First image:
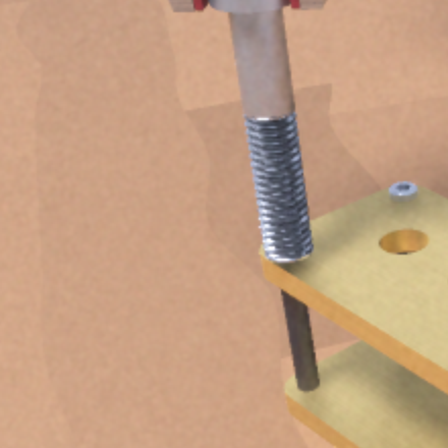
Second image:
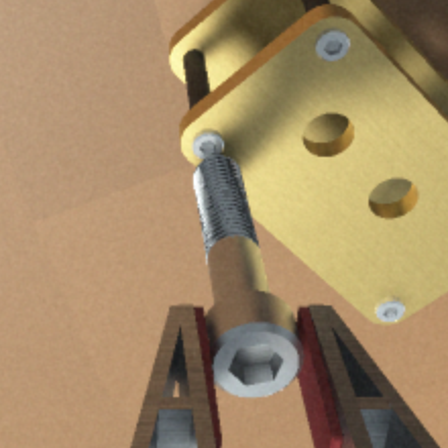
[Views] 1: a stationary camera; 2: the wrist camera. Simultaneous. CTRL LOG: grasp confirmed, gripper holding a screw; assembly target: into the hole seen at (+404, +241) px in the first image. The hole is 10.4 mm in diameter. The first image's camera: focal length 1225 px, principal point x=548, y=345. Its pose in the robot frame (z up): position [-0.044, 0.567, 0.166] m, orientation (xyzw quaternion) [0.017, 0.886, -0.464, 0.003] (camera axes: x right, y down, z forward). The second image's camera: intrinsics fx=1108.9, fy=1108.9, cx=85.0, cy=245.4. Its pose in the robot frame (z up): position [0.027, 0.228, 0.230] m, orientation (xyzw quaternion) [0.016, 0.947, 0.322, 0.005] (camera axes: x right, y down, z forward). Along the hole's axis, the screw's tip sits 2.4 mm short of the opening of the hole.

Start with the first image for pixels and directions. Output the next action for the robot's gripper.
Tilt the screw's back end 4° closer to the camera, pivoting on its tip. Shift the screw 0.0231 m right and 0.0033 m farther from the camera. Then push it straight in.

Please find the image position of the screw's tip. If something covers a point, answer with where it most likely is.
x=289, y=252

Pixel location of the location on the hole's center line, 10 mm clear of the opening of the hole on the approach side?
x=399, y=198

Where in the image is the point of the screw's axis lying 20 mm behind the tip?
x=276, y=158

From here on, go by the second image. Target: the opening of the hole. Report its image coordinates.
x=328, y=135

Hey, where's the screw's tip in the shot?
x=217, y=175

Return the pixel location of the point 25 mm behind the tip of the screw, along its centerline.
x=231, y=243

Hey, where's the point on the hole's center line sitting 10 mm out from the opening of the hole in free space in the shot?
x=337, y=162

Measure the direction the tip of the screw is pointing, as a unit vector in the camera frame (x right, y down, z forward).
[0.00, -0.56, 0.83]

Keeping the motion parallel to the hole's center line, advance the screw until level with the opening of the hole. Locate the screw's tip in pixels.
x=215, y=168

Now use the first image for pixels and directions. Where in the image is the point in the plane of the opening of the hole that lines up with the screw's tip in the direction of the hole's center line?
x=291, y=263

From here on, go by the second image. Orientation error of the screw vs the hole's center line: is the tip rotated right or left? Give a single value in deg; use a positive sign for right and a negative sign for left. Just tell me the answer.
-1

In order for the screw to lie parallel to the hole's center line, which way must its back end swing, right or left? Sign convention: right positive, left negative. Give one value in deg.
-1
